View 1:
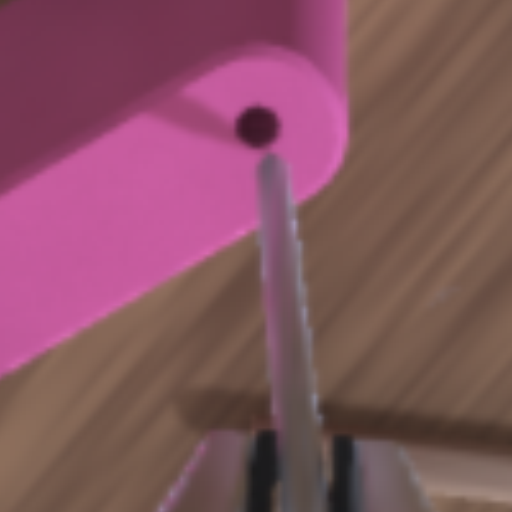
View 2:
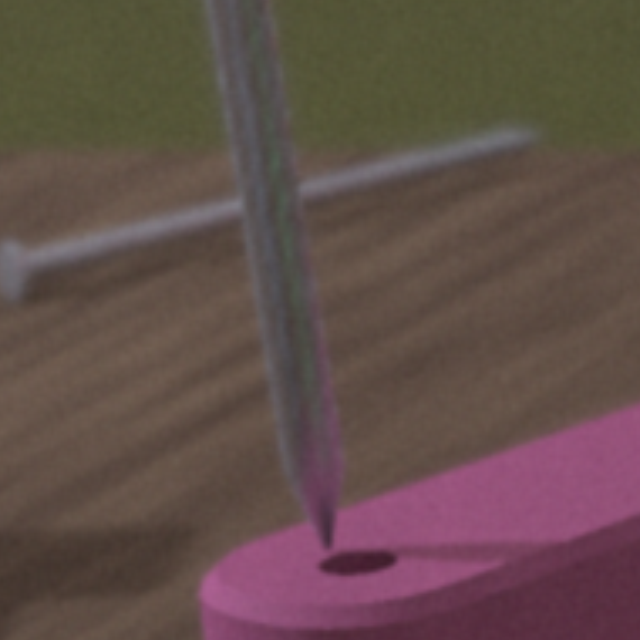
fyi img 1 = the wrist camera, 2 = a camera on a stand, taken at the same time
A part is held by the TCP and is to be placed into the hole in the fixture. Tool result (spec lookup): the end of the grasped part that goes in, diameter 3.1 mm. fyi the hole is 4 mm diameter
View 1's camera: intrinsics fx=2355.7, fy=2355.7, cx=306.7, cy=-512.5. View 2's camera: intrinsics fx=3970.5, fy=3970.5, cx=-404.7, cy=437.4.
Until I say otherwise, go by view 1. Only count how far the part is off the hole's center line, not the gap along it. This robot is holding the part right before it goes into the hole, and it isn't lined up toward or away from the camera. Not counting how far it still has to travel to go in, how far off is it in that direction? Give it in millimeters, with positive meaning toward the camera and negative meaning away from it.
-2 mm
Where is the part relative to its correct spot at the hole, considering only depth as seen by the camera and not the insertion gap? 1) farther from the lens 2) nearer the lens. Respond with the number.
1
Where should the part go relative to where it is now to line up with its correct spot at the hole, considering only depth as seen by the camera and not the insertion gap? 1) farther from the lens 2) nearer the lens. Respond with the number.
2
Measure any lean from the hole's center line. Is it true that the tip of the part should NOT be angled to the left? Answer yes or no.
yes
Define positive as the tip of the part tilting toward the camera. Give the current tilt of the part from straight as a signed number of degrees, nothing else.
-7
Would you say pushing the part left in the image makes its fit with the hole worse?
No
